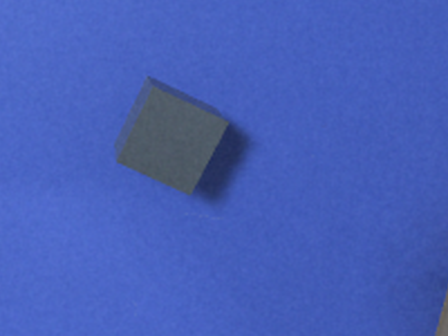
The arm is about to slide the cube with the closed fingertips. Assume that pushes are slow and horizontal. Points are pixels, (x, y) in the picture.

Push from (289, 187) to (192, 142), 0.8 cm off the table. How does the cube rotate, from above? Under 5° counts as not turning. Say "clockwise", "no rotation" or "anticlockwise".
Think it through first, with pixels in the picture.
In the picture, it goes mostly left.
The center of mass is at (168, 133). Projected to the push's height, it's at (166, 129).
The push's line passes through the center of mass.
Pushing left, through the center of mass, slides it with almost no turn.
Answer: no rotation
